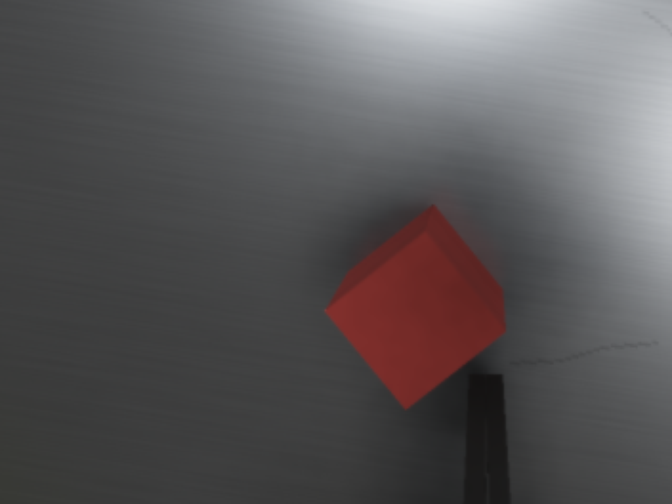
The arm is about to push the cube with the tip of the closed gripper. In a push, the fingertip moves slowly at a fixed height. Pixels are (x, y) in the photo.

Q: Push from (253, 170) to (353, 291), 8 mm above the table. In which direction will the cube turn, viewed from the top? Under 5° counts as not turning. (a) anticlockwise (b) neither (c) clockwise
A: a
